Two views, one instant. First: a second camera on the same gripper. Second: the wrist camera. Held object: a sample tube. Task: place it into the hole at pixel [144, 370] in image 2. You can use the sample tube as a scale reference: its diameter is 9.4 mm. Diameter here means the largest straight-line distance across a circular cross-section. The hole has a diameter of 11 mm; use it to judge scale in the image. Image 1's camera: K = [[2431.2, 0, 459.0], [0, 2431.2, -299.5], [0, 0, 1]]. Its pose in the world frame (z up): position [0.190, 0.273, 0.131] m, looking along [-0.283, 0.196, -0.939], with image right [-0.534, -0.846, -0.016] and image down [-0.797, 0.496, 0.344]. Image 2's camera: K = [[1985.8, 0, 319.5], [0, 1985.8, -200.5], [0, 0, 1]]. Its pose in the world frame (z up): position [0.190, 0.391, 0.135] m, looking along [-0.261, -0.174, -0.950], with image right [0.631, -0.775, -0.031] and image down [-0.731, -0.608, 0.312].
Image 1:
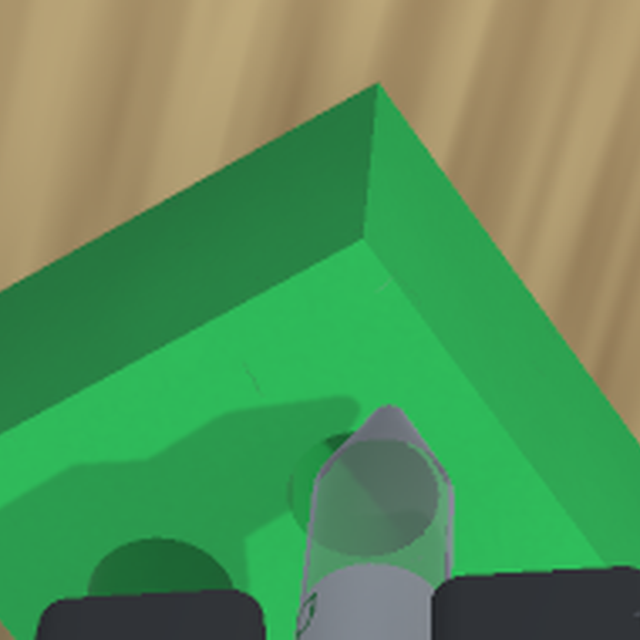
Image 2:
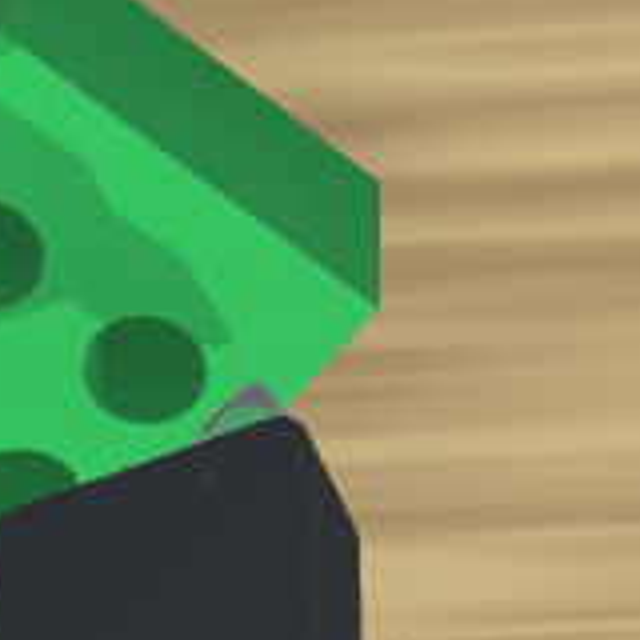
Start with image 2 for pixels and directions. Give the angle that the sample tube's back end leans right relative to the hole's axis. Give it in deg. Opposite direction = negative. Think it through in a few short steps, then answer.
Leading end at (256, 393)
10 mm back along its center line: (249, 466)
If it were straight, that would be at (248, 467)
The difference has a component of 0.3 px right
At about 12.43 px/mm, that's 0.3 / 12.43 = 0.0 mm
Its back end leans asin(0.0 / 10) = 0° that way
Answer: 0

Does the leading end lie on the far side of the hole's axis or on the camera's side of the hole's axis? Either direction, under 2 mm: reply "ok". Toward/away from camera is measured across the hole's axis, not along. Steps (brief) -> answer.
Image 2: leading end at (256, 393), hole at (144, 370)
Image 1: leading end at (389, 419), hole at (363, 494)
Let g be the gap along the axis, d the offset away from image 2's camera, and s the offset to the right in image 2
s ≈ 9.9 mm
In image 2 it looks 0.1 mm out along the axis: 0.57 g + 0.82 d - 0.04 s = 0.1
In image 1 it looks 1.4 mm across the axis (right is positive): 0.92 d + 0.38 s = 1.4
Solving: g = 4.6 mm, d = -2.6 mm
Answer: Camera's side
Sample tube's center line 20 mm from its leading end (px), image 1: (374, 619)
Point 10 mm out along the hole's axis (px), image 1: (355, 589)
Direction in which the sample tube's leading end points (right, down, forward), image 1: [0.02, -0.34, 0.94]
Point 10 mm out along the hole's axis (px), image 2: (130, 441)
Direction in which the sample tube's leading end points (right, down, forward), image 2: [0.03, -0.31, 0.95]
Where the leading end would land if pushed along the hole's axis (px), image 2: (259, 362)
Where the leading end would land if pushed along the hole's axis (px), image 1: (392, 379)

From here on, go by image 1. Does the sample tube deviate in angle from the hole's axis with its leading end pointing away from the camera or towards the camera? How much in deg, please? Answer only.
0°

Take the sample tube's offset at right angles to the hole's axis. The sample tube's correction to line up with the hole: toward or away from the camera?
Away

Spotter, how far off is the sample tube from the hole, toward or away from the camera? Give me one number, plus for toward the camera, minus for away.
+10.1 mm
